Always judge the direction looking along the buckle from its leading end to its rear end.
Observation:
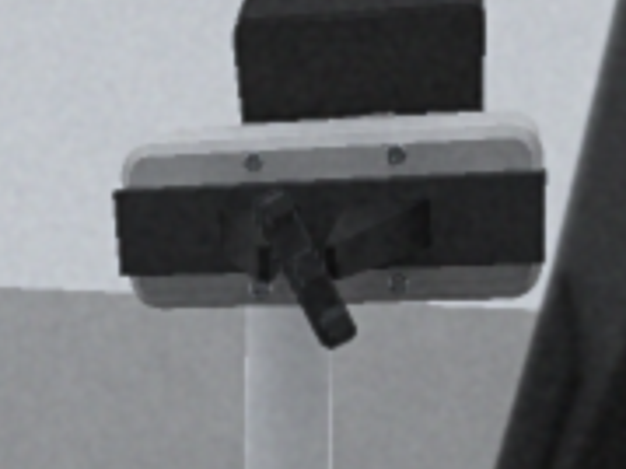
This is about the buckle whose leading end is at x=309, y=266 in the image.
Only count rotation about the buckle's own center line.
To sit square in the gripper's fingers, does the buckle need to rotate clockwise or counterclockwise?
Clockwise
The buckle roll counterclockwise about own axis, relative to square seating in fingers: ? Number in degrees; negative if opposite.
27
